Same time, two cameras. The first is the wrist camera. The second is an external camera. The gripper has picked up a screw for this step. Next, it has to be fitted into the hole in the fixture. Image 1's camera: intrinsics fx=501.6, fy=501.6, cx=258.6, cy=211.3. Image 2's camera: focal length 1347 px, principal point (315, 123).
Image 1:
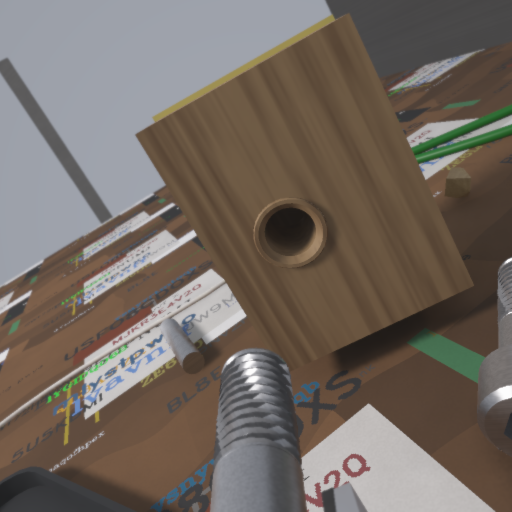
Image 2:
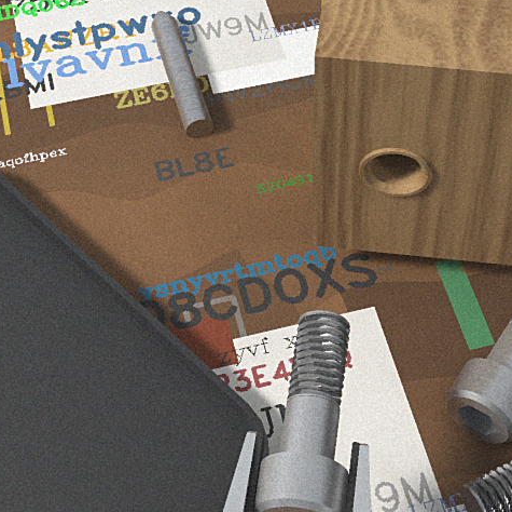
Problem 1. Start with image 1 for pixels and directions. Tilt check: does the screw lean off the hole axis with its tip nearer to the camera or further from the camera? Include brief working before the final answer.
Tip at (255, 375)
30 mm back along its center line: (258, 491)
If it were straight, that would be at (254, 484)
The difference has a component of 7.1 px further from the camera
At about 4.78 px/mm, that's 7.1 / 4.78 = 1.5 mm
Its back end leans asin(1.5 / 30) = 3° that way, so its tip points nearer to the camera
Answer: Nearer
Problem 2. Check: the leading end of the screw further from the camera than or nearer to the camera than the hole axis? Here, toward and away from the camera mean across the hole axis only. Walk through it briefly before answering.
Image 1: tip at (255, 375), hole at (290, 234)
Image 2: tip at (324, 322), hole at (395, 174)
Let g be the gap along the axis, d the offset away from image 1's camera, and s the offset to the right in image 1
s ≈ -12.0 mm
In image 1 it looks 29.7 mm out along the axis: 0.34 g + 0.93 d + 0.11 s = 29.7
In image 2 it looks 45.9 mm out along the axis: 0.78 g + 0.57 d + 0.25 s = 45.9
Solving: g = 52.3 mm, d = 14.2 mm
Answer: Further
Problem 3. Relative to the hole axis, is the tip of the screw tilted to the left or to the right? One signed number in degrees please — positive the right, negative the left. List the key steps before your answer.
Tip at (255, 375)
30 mm back along its center line: (258, 491)
If it were straight, that would be at (254, 484)
The difference has a component of 2.7 px to the right
At about 5.98 px/mm, that's 2.7 / 5.98 = 0.5 mm
Its back end leans asin(0.5 / 30) = 1° that way, so its tip points to the left
Answer: -1
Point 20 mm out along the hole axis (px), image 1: (295, 258)
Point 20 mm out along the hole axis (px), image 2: (390, 225)
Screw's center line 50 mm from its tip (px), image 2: (303, 482)
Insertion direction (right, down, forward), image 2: [0.11, -0.76, 0.64]
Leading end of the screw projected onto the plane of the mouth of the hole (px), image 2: (342, 184)
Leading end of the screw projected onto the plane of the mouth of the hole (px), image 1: (256, 278)
